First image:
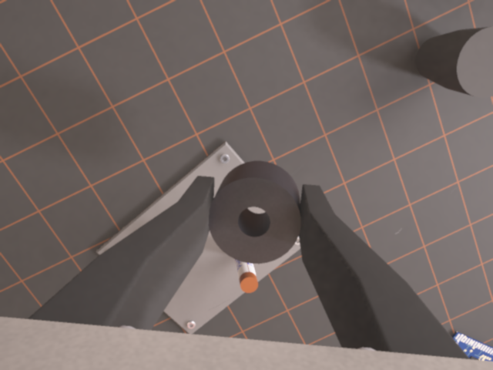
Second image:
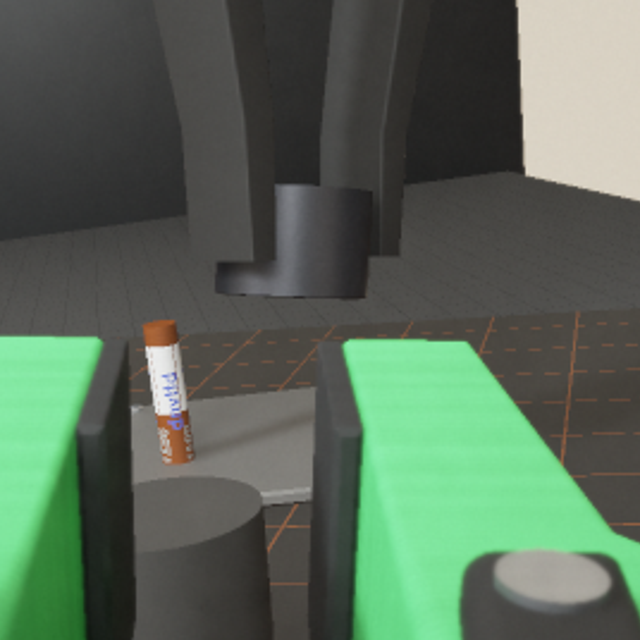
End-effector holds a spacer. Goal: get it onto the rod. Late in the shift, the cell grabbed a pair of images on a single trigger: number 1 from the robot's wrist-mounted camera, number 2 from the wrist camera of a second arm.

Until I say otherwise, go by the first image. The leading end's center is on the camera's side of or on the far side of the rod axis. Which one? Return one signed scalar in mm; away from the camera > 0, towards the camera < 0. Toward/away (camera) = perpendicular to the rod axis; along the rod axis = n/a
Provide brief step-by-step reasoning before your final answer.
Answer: The first image: leading end at [258, 200], rod at [249, 285]
The second image: leading end at [290, 295], rod at [159, 323]
Let g be the gap along the axis, d the offset away from the first image's camera, and s the offset to the right in the first image
s ≈ 13.6 mm
In the first image it looks -29.7 mm out along the axis: 0.54 g + 0.84 d - 0.06 s = -29.7
In the second image it looks 2.0 mm out along the axis: 0.98 g + 0.1 d - 0.17 s = 2.0
Solving: g = 8.5 mm, d = -39.8 mm
=> -39.8
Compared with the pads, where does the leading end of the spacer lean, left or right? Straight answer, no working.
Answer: Right
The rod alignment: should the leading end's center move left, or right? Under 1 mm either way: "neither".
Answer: Left
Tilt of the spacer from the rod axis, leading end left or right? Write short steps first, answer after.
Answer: Leading end at [258, 200]
20 mm back along its center line: [254, 220]
If it were straight, that would be at [267, 221]
The difference has a component of 12.4 px left
At about 2.97 px/mm, that's 12.4 / 2.97 = 4.2 mm
Its back end leans asin(4.2 / 20) = 12° that way, so its leading end points right
=> Right
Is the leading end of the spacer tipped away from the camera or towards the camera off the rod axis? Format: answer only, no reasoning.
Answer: Away
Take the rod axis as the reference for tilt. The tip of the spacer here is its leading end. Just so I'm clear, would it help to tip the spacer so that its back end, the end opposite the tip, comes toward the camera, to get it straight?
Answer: No
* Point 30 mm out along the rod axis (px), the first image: [259, 329]
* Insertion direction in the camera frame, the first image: [-0.12, -0.32, 0.94]
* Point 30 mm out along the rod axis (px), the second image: [140, 192]
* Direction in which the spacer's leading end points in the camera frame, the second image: [-0.03, 0.99, 0.17]
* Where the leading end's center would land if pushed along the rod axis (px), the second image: [295, 336]
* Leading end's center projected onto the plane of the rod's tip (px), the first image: [255, 192]
